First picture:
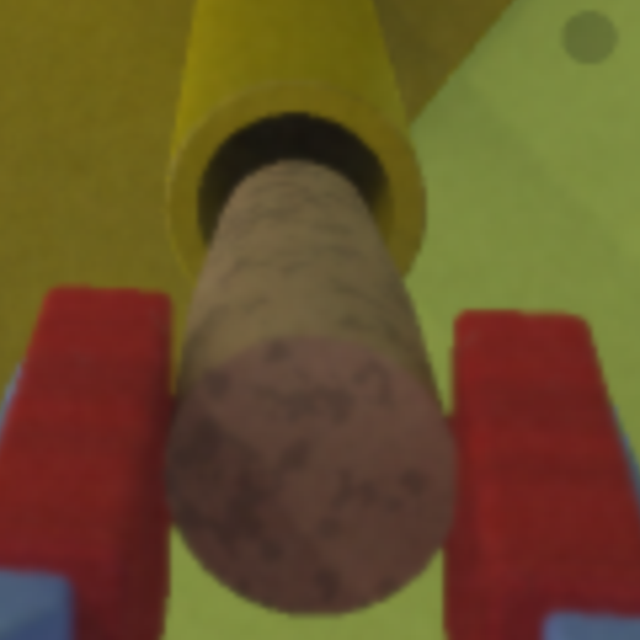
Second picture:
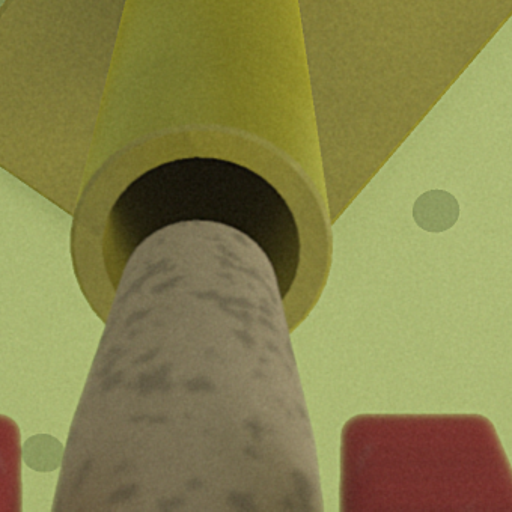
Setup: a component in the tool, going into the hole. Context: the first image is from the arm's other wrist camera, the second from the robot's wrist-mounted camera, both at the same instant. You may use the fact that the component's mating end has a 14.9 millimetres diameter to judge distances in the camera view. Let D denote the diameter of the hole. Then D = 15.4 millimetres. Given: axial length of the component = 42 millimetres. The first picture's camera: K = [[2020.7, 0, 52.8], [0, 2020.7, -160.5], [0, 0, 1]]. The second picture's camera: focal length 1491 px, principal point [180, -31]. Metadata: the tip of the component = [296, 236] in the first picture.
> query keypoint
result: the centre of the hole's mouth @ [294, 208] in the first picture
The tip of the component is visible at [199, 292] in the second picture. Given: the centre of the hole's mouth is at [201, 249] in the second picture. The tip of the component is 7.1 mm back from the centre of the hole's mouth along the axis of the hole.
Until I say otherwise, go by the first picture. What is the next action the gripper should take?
It's lined up and straight, so guide it straight in.
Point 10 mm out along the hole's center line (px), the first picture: [297, 248]
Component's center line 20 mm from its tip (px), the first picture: [302, 331]
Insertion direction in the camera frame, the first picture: [0.10, -0.11, 0.99]
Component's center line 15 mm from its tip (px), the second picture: [193, 404]
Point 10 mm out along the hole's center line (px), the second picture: [198, 312]
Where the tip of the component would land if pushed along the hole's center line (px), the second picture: [201, 249]
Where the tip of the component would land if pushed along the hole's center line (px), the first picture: [294, 208]
